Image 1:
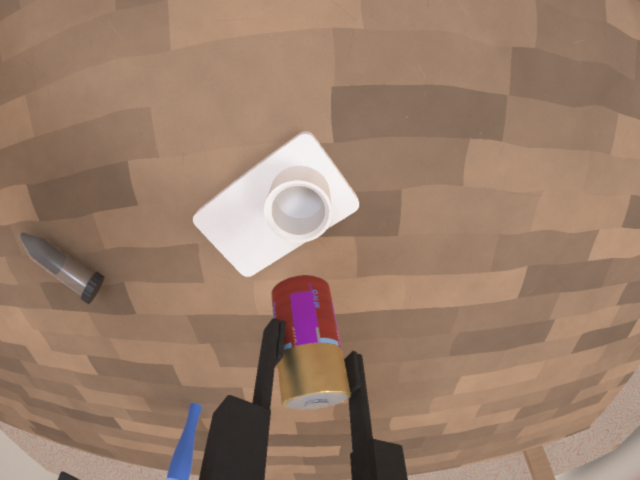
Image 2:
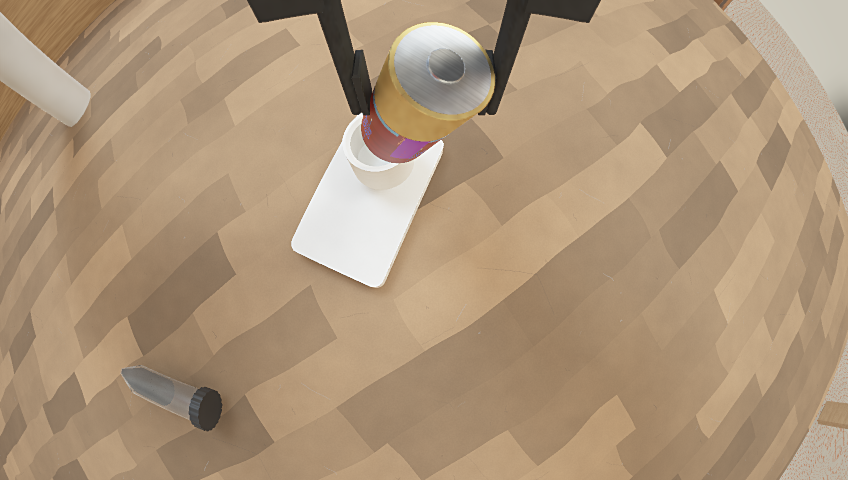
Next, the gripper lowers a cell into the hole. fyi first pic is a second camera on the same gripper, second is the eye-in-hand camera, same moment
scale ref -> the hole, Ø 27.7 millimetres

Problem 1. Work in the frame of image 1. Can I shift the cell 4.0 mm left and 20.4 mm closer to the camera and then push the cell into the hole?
No. Swing the cell's rear end 10° left and 19° closer to the camera, pivoting on its leading end. Then make that move, and guide it straight in.
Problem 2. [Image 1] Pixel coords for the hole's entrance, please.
x=298, y=212
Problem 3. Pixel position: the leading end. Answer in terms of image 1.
x=300, y=291
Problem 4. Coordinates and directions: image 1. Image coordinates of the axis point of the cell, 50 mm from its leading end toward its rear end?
x=316, y=402
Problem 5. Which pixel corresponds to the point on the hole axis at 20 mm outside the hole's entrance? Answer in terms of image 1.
x=296, y=231
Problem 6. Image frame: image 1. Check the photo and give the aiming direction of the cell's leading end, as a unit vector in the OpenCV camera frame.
[-0.14, -0.76, 0.64]
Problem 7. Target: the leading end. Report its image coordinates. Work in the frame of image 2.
x=396, y=128
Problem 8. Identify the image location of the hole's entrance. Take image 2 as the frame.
x=377, y=138
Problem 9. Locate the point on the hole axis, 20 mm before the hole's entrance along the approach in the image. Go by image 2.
x=371, y=117
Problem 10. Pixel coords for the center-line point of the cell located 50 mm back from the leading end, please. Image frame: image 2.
x=445, y=67
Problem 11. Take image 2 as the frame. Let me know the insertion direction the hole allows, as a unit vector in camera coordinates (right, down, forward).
[0.00, 0.19, 0.98]
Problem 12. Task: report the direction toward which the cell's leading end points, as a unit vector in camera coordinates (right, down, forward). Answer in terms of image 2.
[-0.29, -0.02, 0.96]
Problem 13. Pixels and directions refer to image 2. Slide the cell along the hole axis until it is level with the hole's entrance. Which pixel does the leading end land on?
x=402, y=169
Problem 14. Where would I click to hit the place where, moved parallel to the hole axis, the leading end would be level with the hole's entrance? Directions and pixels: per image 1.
x=302, y=248
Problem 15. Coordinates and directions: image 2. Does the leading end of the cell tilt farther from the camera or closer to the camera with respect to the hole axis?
farther
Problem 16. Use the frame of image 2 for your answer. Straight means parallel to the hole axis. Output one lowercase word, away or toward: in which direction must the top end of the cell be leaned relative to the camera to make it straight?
away
